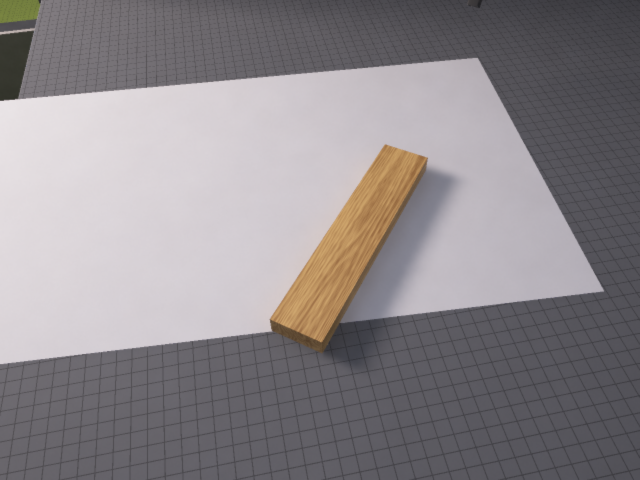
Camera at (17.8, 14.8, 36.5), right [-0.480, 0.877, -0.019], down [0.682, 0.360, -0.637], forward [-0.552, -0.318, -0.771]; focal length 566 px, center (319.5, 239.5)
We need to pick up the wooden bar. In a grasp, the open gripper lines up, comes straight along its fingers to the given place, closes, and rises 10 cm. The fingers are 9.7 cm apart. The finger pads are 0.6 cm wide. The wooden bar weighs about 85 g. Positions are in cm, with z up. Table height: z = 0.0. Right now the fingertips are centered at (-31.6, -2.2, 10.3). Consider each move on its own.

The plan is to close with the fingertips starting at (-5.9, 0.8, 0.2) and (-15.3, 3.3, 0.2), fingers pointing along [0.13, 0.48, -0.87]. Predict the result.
A finger hits the wooden bar on the way in.

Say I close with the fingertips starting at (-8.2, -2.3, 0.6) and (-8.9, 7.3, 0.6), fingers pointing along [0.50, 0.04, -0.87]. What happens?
It's held firmly, and lifts cleanly.

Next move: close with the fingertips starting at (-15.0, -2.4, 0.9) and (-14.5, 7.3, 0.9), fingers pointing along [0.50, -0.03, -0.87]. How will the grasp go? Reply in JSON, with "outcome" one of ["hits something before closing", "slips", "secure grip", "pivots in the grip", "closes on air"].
{"outcome": "secure grip"}

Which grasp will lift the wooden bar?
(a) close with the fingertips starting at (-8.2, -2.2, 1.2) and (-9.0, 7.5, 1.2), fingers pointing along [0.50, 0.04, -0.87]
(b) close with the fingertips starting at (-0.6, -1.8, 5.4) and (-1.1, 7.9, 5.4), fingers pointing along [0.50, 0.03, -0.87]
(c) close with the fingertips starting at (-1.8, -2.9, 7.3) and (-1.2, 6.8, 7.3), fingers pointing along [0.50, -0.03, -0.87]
(a)

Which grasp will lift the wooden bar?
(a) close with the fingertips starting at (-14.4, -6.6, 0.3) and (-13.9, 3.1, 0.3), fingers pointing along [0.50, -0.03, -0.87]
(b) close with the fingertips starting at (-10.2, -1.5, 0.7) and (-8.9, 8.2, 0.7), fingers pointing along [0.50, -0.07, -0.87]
(b)

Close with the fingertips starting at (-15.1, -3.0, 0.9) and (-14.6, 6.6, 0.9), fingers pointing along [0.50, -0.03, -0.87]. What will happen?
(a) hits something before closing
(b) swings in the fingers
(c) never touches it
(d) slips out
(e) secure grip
e
